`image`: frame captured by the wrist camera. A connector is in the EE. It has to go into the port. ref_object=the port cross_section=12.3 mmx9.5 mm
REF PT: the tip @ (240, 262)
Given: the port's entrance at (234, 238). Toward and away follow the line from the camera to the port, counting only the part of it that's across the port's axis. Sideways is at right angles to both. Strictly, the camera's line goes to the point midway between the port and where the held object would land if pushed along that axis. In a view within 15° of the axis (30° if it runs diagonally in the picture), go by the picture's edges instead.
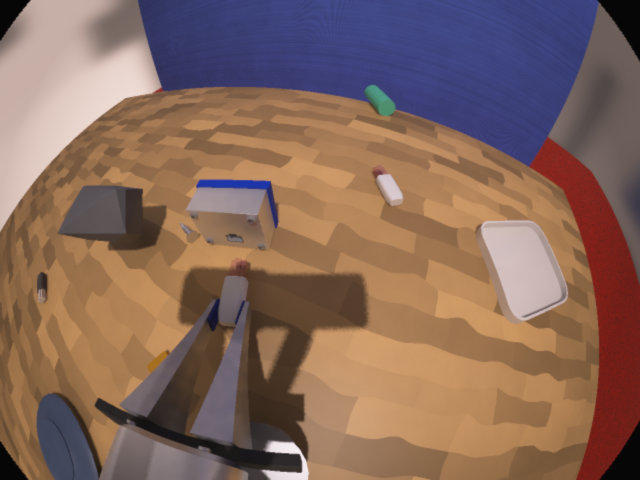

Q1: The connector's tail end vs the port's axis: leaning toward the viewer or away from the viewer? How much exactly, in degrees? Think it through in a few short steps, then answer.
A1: If it were straight, the connector would be seen about 66° from end-on
It's seen about 59° from end-on
Its tail end leans 66 - 59 = 7° toward the viewer, so its tip points away from the viewer
So: Toward, 7 degrees
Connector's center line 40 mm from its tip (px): (230, 312)
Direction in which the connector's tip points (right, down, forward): [0.00, -0.79, 0.62]
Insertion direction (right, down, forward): [0.12, -0.83, 0.54]
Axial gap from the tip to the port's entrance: 17.7 mm
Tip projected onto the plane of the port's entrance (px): (246, 242)
